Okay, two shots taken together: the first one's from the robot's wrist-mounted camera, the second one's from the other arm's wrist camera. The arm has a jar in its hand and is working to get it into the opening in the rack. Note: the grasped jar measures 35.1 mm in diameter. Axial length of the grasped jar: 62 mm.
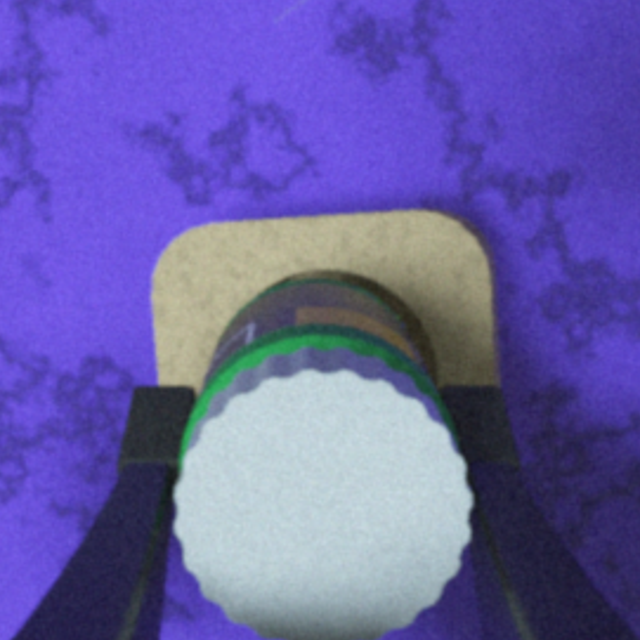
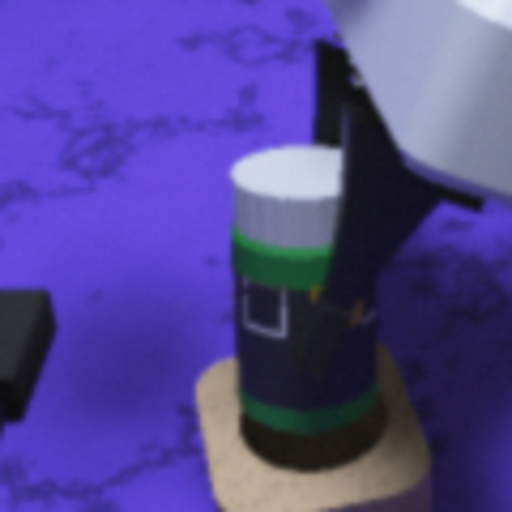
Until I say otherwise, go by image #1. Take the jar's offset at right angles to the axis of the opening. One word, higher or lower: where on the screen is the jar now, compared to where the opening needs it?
higher
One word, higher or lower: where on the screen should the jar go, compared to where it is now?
lower
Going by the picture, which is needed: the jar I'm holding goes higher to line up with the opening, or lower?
lower
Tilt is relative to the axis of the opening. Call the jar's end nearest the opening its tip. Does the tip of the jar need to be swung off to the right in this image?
Yes.
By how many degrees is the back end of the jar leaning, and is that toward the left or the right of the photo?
12°, toward the right.
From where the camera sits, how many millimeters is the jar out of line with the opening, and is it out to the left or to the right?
0.8 mm, to the left
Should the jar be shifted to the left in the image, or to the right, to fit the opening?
It should be shifted to the right.
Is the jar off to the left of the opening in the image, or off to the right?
It's off to the left.
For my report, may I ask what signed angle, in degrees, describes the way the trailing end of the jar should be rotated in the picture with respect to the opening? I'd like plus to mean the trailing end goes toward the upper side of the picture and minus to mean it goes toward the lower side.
+4°
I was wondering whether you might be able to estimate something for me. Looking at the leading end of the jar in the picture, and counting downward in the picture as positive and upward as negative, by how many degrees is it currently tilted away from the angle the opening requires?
-4°
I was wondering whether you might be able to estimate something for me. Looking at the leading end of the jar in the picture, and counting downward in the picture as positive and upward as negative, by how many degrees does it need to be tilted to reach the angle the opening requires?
+4°
